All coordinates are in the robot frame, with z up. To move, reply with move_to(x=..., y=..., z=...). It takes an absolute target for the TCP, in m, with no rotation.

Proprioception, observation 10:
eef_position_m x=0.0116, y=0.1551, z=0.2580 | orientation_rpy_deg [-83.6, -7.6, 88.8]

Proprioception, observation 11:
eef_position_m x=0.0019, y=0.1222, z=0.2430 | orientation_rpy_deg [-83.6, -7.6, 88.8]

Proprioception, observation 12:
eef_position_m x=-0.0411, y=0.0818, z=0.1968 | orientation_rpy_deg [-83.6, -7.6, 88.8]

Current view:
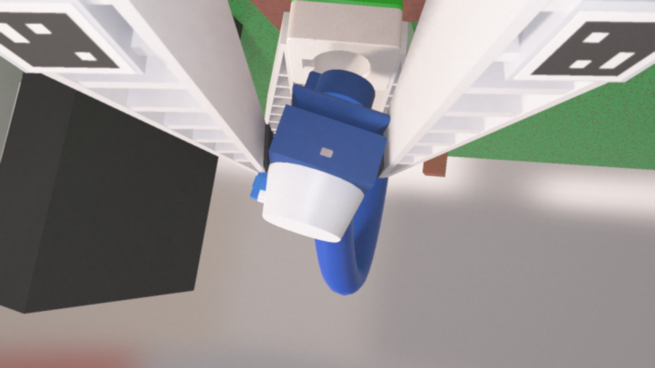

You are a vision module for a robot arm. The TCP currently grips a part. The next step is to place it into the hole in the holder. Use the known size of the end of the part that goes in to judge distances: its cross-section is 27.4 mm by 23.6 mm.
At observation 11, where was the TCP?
x=0.0019, y=0.1222, z=0.2430
